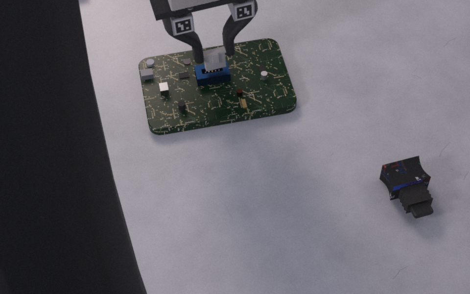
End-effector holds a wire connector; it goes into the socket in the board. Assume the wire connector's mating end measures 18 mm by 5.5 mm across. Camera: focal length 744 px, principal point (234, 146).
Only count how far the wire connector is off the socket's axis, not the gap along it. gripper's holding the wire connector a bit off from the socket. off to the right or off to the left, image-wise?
to the right
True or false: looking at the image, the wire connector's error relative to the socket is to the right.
True
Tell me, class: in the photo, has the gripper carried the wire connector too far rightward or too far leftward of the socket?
It has carried it too far rightward.
